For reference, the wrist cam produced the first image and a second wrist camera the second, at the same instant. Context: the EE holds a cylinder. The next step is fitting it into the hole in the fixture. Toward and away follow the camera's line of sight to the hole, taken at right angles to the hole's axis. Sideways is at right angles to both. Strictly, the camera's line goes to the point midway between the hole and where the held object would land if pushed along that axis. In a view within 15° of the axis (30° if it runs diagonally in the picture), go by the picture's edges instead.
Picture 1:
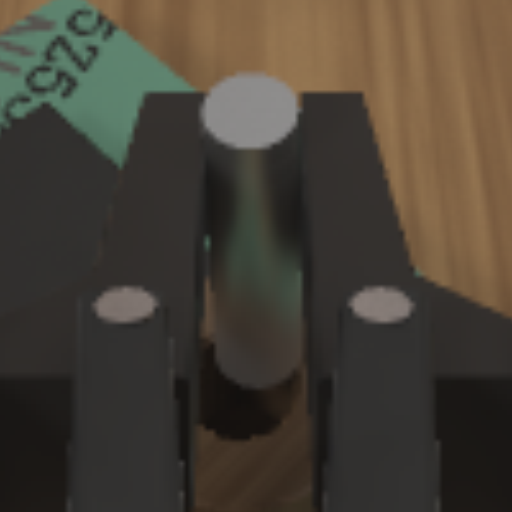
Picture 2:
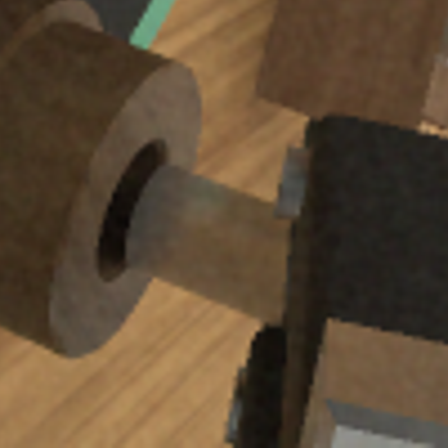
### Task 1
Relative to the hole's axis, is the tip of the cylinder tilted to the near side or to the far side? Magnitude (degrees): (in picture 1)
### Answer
0°
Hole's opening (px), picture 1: x=240, y=382
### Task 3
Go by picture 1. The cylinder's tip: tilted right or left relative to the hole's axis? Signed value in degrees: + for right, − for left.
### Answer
+1
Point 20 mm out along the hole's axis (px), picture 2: x=338, y=296
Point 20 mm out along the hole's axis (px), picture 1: x=239, y=235
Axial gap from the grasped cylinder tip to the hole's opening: 0.3 mm
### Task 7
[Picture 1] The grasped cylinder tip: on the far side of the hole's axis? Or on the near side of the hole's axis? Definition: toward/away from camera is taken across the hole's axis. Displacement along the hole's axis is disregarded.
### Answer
Far side
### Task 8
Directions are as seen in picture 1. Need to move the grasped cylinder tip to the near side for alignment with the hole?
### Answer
Yes
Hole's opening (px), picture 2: x=133, y=209
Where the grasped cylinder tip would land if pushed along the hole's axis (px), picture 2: x=148, y=214
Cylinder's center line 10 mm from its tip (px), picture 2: x=250, y=254
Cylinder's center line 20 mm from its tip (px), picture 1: x=253, y=200
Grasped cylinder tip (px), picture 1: x=258, y=345
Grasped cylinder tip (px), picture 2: x=151, y=215
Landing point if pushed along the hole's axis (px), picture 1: x=258, y=347
